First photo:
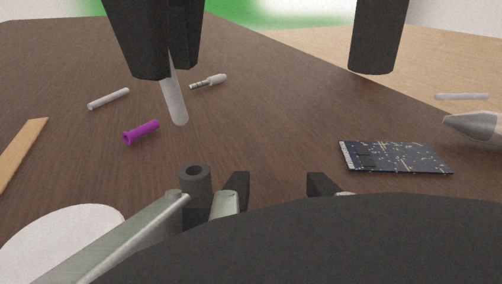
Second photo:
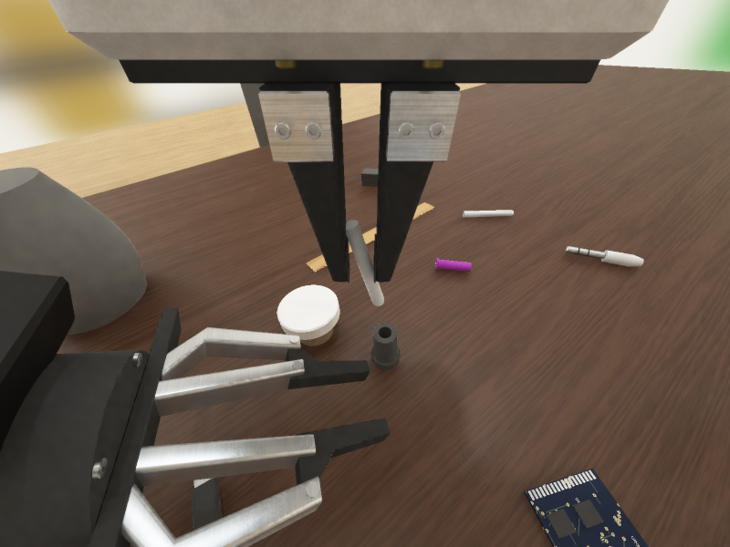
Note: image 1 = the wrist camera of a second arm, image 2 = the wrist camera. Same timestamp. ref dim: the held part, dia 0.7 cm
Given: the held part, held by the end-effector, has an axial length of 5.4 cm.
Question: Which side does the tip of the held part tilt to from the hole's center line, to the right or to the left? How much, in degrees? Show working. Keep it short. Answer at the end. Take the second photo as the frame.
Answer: Tip at (379, 304)
50 mm back along its center line: (353, 232)
If it were straight, that would be at (376, 229)
The difference has a component of 23.3 px to the left
At about 2.26 px/mm, that's 23.3 / 2.26 = 10.3 mm
Its upper end leans asin(10.3 / 50) = 12° that way, so its tip points to the right
Answer: Right, 12°
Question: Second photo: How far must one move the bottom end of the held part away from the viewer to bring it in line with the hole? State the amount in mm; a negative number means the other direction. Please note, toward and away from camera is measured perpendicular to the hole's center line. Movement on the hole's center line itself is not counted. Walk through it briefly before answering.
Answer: The second photo: tip at (379, 304), hole at (385, 332)
The first photo: tip at (182, 124), hole at (194, 170)
Let g be the gap along the axis, d the offset away from the second photo's camera, and s the offset to the right in the second photo
s ≈ -2.8 mm
In the second photo it looks 15.8 mm out along the axis: 0.57 g + 0.82 d + 0.01 s = 15.8
In the first photo it looks 20.9 mm out along the axis: 0.82 g + 0.32 d + 0.47 s = 20.9
Solving: g = 26.8 mm, d = 0.6 mm
Answer: -0.6
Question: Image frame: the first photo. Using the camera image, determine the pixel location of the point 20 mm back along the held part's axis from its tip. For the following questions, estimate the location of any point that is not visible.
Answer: (169, 83)
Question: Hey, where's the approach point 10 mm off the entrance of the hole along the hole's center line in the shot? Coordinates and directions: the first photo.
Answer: (191, 153)
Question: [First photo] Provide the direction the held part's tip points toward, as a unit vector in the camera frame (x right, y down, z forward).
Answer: [0.09, 0.75, 0.66]
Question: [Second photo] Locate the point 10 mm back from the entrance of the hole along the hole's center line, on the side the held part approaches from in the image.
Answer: (384, 322)
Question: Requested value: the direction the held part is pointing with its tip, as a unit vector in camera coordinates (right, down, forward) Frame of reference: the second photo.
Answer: [0.27, 0.70, 0.66]
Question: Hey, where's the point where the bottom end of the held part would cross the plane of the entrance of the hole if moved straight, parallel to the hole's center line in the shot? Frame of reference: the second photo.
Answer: (380, 331)
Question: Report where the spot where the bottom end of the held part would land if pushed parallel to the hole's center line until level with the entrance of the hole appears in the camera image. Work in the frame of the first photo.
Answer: (190, 173)
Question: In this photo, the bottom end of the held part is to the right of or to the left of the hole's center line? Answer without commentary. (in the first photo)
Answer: Left
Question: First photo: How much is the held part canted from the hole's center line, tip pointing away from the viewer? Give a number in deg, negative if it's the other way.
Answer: +10
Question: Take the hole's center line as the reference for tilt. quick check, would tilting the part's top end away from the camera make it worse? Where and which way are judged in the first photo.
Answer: no
